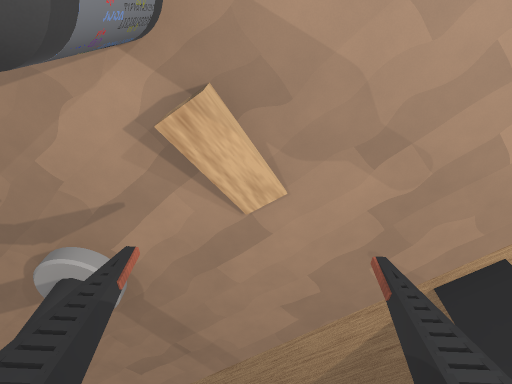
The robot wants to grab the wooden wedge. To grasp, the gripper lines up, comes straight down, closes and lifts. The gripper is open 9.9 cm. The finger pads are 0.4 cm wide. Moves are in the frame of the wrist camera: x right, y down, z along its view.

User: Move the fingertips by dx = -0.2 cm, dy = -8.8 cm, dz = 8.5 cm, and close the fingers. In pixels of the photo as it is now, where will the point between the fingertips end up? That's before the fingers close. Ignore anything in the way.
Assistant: (252, 108)

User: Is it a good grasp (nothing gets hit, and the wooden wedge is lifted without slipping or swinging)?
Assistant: No.
